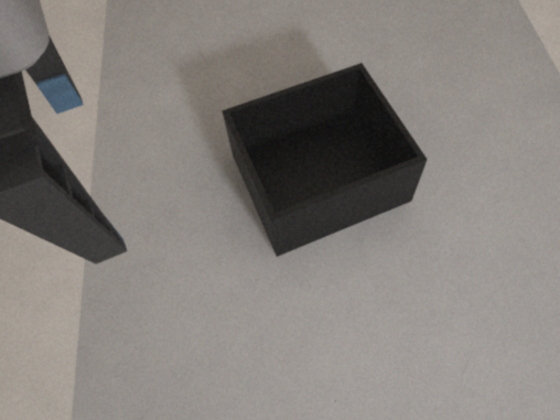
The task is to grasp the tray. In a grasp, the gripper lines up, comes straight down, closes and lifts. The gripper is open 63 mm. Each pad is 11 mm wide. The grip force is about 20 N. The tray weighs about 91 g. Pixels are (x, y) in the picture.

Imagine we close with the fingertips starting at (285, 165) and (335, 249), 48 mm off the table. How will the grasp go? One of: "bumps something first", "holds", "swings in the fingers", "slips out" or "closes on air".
holds
